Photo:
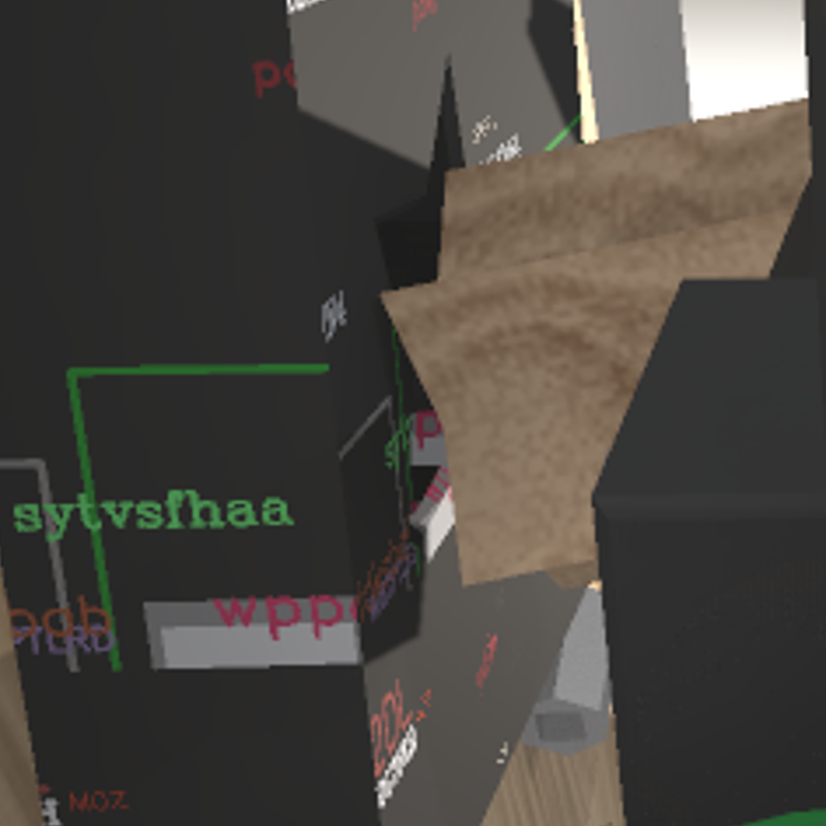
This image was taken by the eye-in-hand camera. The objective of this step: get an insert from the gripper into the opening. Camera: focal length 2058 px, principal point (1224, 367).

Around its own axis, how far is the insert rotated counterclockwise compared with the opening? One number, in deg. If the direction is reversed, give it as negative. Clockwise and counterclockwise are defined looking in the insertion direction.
-7

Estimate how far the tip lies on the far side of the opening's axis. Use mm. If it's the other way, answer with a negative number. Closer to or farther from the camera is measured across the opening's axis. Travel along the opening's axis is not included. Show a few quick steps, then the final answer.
Tip at (484, 399), opening at (451, 325)
Gap along the axis ≈ 4.0 mm
Pushed straight in, it lands at (434, 400)
Its miss has a component of 18.5 px toward the camera
Scale that way ≈ 3.08 px/mm
Offset = 18.5 / 3.08 = 6.0 mm
So: -6.0

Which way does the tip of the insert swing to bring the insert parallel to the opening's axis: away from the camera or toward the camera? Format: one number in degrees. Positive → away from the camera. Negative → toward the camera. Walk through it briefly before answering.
If it were straight, the insert would be seen about 77° from end-on
It's seen about 71° from end-on
Its tail end leans 77 - 71 = 6° toward the camera, so its tip points away from the camera
So: -6

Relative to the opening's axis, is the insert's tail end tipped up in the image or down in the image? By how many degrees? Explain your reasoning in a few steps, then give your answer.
Tip at (484, 399)
10 mm back along its center line: (602, 374)
If it were straight, that would be at (607, 397)
The difference has a component of 22.5 px up in the image
At about 11.91 px/mm, that's 22.5 / 11.91 = 1.9 mm
Its tail end leans asin(1.9 / 10) = 11° that way, so its tip points down in the image
So: up, 11°

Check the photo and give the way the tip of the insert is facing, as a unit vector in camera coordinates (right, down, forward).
[-0.98, 0.20, -0.02]

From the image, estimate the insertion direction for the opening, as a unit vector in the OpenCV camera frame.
[-0.99, 0.02, -0.12]
